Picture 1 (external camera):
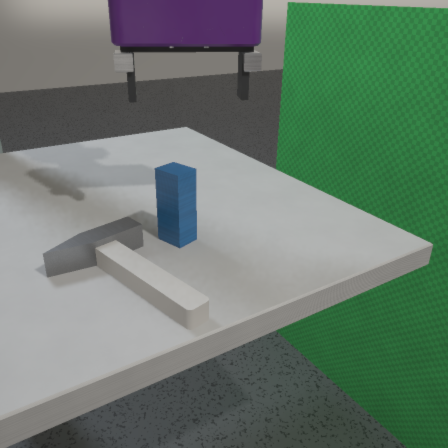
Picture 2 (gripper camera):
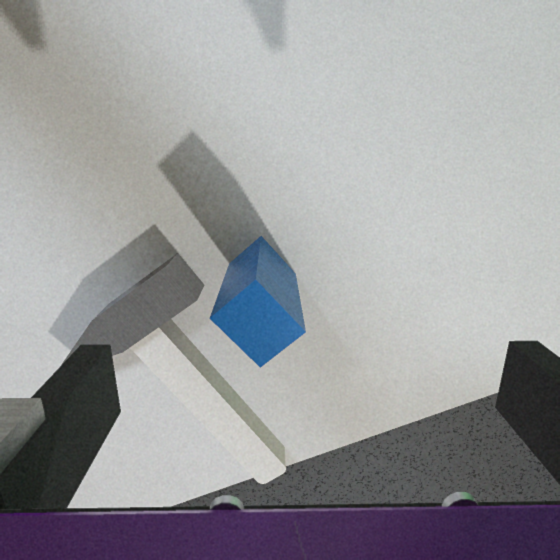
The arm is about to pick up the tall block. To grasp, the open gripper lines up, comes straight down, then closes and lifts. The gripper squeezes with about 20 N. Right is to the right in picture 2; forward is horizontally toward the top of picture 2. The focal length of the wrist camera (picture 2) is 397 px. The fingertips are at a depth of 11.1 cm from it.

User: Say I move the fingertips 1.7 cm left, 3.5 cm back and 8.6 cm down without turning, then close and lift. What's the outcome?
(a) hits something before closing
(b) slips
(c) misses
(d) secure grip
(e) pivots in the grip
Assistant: b

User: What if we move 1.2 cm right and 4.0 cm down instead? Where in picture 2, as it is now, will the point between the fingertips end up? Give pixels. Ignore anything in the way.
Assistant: (331, 316)

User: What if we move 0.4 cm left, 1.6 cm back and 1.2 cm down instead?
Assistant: (293, 399)

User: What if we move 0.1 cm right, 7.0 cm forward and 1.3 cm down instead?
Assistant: (315, 106)

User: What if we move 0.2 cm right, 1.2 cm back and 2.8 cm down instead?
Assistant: (307, 362)

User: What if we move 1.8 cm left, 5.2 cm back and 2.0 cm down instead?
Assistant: (253, 469)

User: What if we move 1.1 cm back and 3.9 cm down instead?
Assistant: (300, 343)

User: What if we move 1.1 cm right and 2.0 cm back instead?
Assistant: (347, 432)

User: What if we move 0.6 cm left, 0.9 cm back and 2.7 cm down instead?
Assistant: (285, 355)
